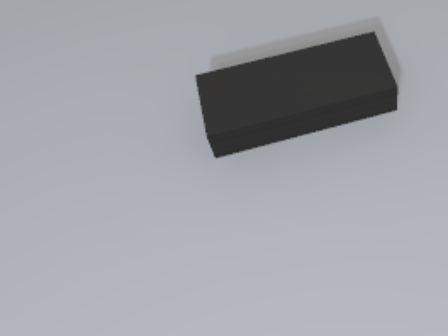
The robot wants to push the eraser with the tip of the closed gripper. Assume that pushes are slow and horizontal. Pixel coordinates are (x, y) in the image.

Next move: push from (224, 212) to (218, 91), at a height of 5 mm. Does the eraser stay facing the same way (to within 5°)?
No.
